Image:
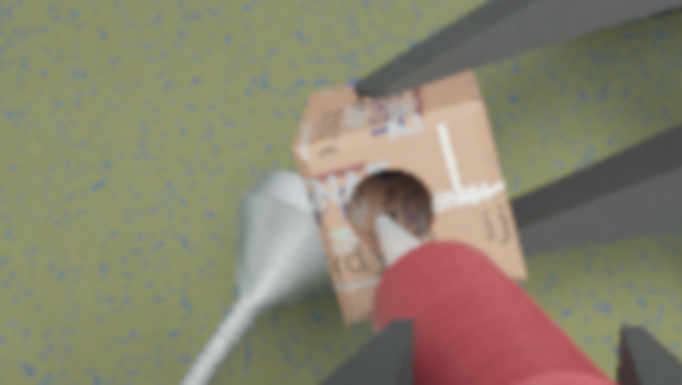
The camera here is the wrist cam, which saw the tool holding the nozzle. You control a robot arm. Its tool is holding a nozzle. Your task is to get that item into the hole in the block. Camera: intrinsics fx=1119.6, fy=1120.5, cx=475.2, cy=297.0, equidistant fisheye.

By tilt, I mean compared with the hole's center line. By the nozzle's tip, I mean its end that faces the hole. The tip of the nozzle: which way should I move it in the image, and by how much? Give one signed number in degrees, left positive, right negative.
-10°
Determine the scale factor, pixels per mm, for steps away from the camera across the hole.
5.2
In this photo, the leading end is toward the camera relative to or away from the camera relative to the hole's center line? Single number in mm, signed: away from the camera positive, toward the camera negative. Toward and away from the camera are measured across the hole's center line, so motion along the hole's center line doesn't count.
0
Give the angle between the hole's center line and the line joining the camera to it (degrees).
18 degrees
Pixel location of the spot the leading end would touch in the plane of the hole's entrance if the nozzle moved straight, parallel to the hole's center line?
[381, 209]
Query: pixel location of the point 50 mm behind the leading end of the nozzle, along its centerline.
[439, 305]
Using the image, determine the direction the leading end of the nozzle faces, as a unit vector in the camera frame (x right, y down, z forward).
[-0.24, -0.29, 0.93]
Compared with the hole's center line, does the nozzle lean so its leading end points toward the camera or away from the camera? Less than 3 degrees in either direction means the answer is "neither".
Away
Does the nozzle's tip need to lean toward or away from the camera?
It needs to lean toward the camera.
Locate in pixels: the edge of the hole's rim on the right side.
[436, 211]
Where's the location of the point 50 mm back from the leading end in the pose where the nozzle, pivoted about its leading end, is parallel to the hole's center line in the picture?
[377, 339]
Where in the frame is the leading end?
[381, 222]
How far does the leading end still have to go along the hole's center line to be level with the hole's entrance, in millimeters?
7 mm
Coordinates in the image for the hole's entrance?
[391, 210]
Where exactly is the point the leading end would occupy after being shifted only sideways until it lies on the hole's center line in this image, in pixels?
[391, 223]
